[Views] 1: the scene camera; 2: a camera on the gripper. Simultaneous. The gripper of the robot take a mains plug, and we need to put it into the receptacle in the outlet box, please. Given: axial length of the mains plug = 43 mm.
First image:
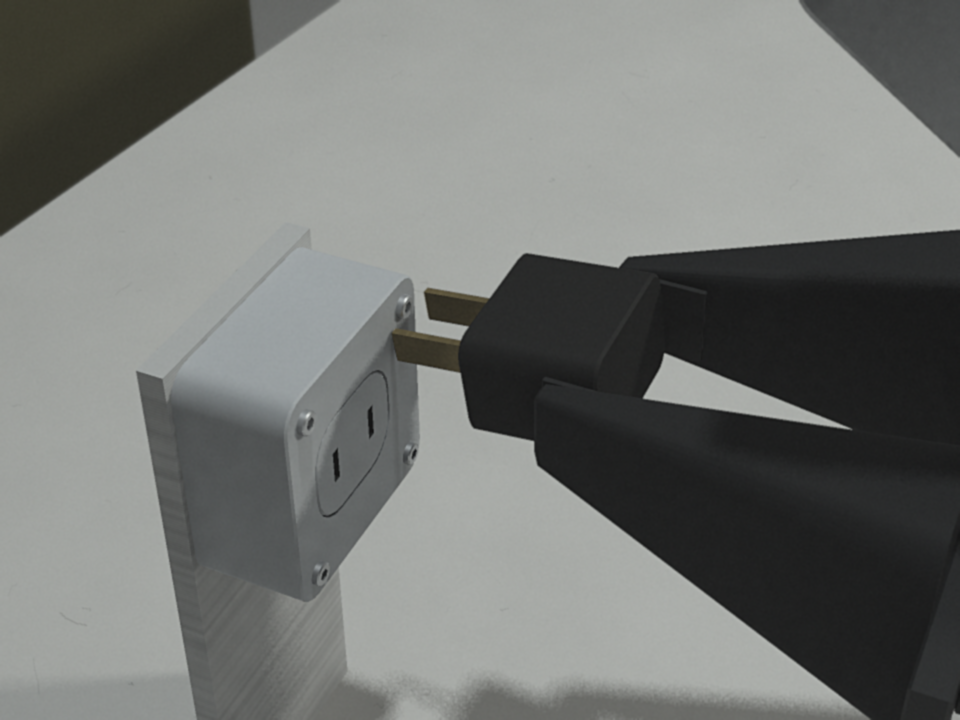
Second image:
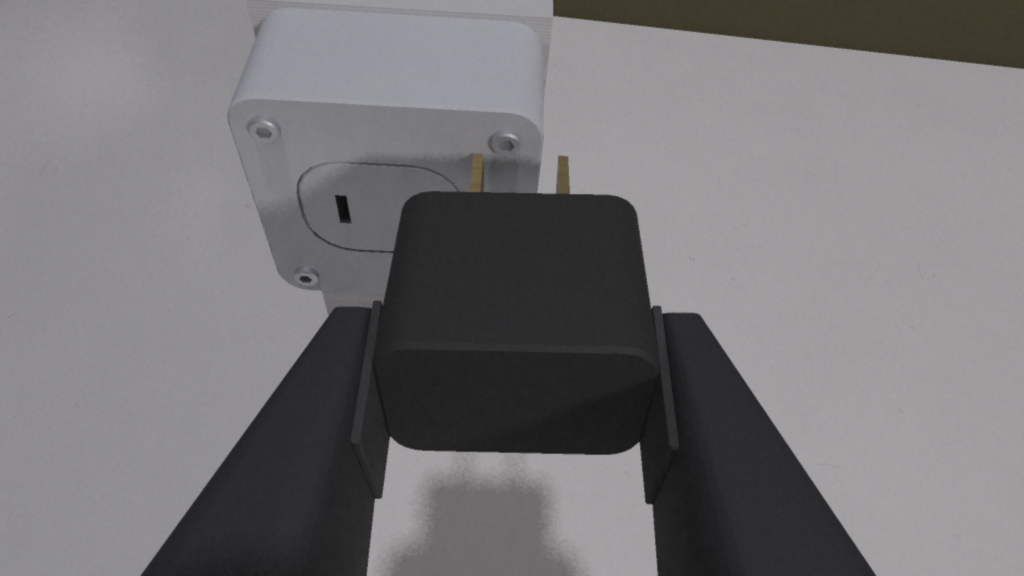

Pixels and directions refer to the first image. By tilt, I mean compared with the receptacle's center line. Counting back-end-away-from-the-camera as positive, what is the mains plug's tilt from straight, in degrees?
-5 degrees
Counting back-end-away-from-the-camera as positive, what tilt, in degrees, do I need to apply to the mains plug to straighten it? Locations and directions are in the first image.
5 degrees
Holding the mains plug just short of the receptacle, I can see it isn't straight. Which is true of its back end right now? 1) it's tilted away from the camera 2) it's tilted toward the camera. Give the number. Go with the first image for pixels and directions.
2
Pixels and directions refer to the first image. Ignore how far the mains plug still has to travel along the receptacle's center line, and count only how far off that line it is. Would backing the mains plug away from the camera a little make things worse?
Yes
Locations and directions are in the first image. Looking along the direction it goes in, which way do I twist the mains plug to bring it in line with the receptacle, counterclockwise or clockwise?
Twist it 3° clockwise.
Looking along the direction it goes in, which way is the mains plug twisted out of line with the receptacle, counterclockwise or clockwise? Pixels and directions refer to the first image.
It's twisted 3° counterclockwise out of line.
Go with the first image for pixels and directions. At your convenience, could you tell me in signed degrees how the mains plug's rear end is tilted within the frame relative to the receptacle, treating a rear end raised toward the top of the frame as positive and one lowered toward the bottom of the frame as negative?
+4°
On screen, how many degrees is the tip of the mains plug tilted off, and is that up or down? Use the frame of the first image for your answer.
4°, down
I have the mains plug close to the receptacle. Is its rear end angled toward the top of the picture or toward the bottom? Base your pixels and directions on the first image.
Top
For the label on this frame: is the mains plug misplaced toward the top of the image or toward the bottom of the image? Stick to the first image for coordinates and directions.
Top
